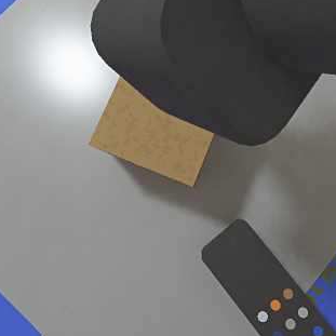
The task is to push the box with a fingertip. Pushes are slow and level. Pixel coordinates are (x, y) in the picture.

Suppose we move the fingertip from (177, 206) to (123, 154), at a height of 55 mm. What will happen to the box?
It slides, and turns clockwise by about 10° (seen from above).
